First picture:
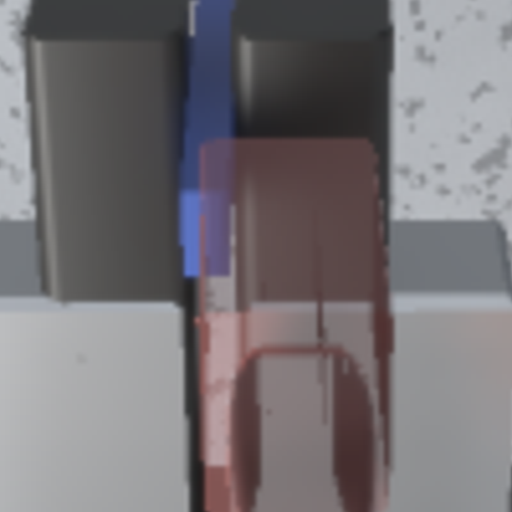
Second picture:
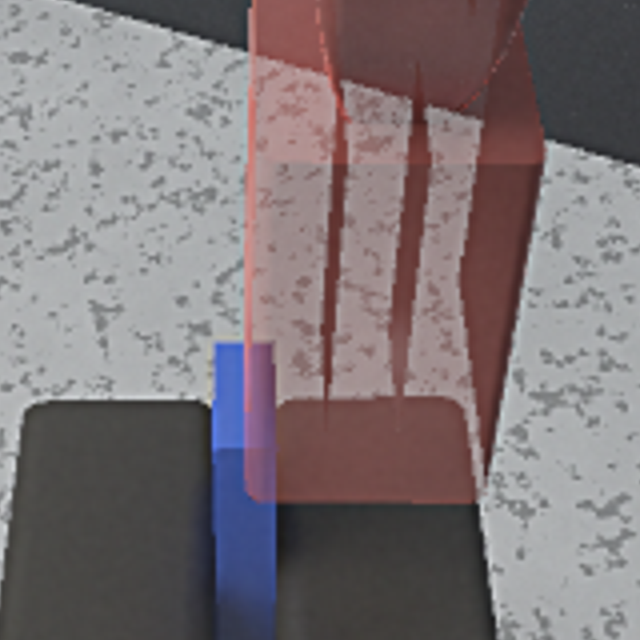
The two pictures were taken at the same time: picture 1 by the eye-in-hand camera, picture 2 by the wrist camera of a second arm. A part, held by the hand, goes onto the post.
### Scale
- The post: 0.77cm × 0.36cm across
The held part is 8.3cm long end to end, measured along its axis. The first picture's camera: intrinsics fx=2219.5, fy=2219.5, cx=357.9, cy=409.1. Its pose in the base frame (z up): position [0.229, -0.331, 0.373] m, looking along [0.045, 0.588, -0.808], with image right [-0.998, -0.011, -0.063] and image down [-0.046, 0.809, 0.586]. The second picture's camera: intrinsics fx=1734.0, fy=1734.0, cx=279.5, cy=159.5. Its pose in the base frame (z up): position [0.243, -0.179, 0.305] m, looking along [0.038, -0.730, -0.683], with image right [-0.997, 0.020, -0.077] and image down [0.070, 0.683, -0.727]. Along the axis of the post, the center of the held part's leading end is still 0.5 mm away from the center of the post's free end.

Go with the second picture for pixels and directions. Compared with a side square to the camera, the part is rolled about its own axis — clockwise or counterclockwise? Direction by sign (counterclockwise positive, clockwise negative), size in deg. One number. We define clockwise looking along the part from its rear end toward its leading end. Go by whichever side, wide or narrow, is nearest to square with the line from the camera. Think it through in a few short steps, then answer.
Across its leading end, its midline runs from (244, 383) to (471, 384)
Square to the camera, that would run from (245, 372) to (471, 395)
So it's rolled about 7° counterclockwise
So: 7

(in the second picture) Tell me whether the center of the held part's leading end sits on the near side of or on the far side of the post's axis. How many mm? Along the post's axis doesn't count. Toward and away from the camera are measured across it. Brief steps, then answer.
The second picture: leading end at (358, 384), post at (244, 393)
The first picture: leading end at (289, 235), post at (205, 233)
Let g be the gap along the axis, d the offset away from the second picture's camera, and s the offset to the right in the second picture
s ≈ 6.4 mm
In the second picture it looks 0.5 mm out along the axis: 0.63 g + 0.78 d - 0.04 s = 0.5
In the first picture it looks -0.3 mm out along the axis: 0.53 g - 0.85 d - 0.03 s = -0.3
Solving: g = 0.6 mm, d = 0.5 mm
So: Far side, 0.5 mm

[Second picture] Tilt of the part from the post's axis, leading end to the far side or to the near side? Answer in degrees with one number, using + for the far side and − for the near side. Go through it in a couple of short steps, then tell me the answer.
Leading end at (358, 384)
20 mm back along its center line: (383, 114)
If it were straight, that would be at (374, 123)
The difference has a component of 8.9 px to the far side
At about 13.74 px/mm, that's 8.9 / 13.74 = 0.6 mm
Its rear end leans asin(0.6 / 20) = 2° that way, so its leading end points to the near side
So: -2
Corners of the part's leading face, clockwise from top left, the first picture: (202, 137), (374, 135), (371, 327), (208, 329)
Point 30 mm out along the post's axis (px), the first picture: (190, 474)
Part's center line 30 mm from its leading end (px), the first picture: (298, 465)
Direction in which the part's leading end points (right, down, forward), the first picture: [-0.05, -0.57, 0.82]
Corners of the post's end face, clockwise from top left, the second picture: (213, 342), (274, 341), (277, 448), (212, 449)
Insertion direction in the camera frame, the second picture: [-0.01, 0.72, 0.69]
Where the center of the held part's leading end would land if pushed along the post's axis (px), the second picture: (357, 390)
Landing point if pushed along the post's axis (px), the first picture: (289, 231)
